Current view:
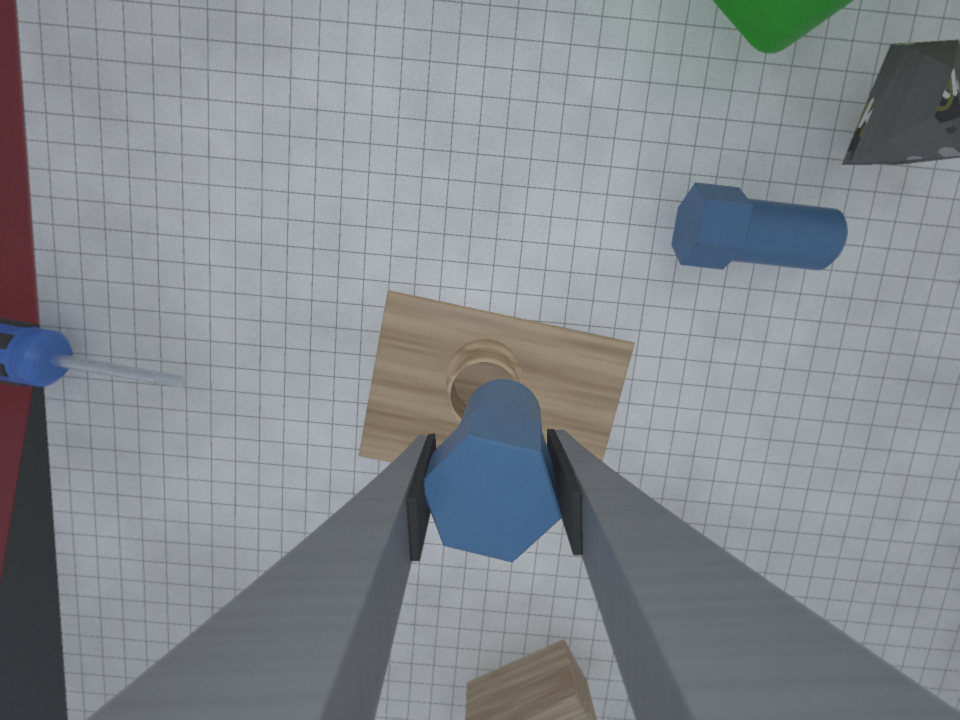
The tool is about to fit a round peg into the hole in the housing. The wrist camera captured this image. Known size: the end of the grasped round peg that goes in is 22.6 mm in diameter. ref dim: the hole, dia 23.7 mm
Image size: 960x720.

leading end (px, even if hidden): (503, 412)
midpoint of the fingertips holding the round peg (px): (491, 454)
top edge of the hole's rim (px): (484, 362)
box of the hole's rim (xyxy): [450, 362, 517, 427]
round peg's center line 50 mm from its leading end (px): (491, 493)
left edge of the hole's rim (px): (450, 395)
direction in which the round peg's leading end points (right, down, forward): [0.09, -0.24, 0.97]
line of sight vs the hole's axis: 14.8°
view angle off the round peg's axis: 19.8°
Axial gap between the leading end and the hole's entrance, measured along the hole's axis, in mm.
Can't tell exactly when looking along the axis: about 19 to 38 mm. A look from the side would settle it.
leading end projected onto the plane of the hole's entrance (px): (500, 392)
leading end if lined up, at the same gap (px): (484, 415)
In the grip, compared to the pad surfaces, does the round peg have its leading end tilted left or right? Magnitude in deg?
right, 5.1°
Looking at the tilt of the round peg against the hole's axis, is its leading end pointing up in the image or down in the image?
up
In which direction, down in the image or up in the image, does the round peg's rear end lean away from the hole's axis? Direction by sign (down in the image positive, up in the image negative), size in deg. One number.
2.9
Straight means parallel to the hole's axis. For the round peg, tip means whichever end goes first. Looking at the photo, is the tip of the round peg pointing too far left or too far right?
It's pointing too far right.
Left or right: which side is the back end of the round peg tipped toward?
Left
